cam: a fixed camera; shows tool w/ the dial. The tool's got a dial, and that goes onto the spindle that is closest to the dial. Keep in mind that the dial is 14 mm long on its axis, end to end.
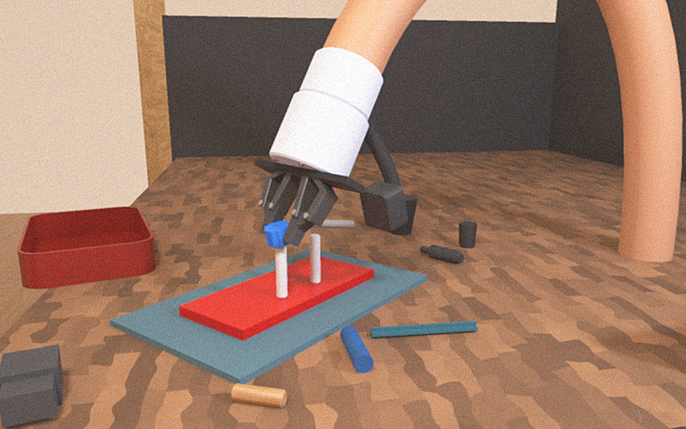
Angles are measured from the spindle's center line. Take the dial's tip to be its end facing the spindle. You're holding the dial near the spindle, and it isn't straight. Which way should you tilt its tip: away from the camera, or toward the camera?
toward
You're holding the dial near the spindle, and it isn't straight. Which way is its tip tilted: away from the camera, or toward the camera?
away
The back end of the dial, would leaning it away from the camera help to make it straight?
Yes
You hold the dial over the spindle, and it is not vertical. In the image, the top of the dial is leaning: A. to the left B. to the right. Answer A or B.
A
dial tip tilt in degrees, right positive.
11.0
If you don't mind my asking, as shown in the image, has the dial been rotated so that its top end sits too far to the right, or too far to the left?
Its top end sits 11.0° too far to the left.
